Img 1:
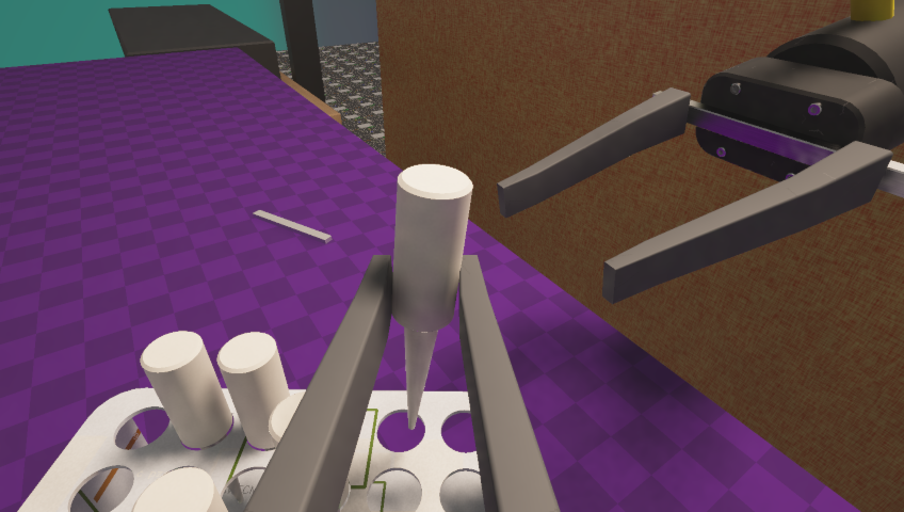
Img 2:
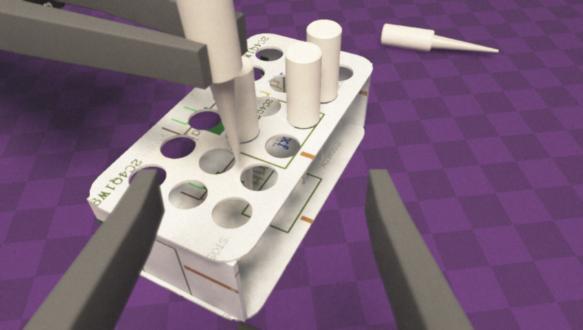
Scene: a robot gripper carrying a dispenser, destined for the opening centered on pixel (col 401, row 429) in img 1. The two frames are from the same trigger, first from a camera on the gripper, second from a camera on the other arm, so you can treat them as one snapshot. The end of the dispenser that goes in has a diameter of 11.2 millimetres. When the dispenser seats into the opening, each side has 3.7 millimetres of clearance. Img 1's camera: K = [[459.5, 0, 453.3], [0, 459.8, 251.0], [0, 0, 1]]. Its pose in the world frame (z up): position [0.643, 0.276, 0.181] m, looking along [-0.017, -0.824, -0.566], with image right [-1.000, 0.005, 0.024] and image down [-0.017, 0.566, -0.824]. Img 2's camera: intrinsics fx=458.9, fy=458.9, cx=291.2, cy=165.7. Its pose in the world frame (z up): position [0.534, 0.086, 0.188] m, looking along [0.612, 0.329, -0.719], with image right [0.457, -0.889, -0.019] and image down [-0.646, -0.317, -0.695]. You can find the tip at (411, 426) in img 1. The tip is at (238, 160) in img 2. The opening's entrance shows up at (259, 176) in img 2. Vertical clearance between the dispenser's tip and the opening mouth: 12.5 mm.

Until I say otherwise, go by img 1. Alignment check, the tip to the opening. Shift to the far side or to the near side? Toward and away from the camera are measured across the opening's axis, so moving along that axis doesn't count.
Far side
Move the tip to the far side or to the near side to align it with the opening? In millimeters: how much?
Far side, 7.8 mm
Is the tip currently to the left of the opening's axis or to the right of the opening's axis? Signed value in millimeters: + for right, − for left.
3.8
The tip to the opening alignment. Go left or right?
Left
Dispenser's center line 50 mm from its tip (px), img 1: (421, 320)
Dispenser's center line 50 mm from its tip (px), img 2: (220, 75)
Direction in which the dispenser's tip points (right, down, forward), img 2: [0.04, 0.63, 0.77]
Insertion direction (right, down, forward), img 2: [0.02, 0.69, 0.72]
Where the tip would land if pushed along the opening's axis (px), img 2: (240, 178)
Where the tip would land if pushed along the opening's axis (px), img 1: (412, 447)
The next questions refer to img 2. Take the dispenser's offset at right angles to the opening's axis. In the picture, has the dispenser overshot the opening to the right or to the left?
It has overshot to the left.
